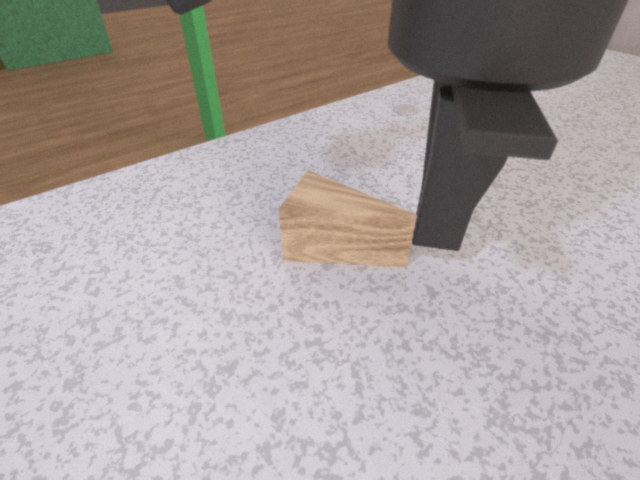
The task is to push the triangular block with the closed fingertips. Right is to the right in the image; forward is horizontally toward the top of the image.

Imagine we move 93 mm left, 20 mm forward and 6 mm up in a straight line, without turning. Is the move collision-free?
No.
